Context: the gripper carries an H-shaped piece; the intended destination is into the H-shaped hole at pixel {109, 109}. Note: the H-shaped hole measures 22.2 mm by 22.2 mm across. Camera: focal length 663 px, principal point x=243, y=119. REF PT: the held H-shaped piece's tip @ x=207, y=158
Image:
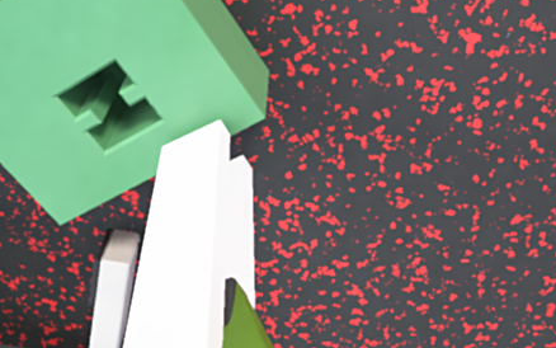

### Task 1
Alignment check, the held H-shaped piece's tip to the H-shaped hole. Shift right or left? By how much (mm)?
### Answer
32 mm left
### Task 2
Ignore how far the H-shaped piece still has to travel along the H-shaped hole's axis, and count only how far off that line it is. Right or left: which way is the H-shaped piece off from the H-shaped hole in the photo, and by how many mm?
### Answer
Right, 32 mm
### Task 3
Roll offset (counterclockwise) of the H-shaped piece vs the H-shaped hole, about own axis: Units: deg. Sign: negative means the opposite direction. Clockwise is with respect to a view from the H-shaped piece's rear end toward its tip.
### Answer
-4.8
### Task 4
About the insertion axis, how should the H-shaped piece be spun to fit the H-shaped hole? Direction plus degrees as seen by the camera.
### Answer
CCW 4.8°
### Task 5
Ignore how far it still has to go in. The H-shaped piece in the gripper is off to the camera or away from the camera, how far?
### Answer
Away from the camera, 3 mm.
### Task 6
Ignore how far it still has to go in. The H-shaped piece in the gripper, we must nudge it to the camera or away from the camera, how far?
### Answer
To the camera, 3 mm.
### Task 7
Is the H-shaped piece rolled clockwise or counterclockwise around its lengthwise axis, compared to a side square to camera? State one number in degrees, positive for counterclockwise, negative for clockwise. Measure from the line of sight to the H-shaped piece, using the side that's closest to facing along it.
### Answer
33.9
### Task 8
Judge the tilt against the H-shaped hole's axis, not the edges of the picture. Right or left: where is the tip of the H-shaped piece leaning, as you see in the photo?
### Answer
left
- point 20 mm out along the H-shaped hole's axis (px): x=90, y=146
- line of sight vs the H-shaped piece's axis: 33.8 deg
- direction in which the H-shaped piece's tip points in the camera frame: [0.00, -0.50, 0.86]
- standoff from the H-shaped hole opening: 3 mm
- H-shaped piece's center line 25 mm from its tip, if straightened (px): x=196, y=210
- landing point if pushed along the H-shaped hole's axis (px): x=208, y=153
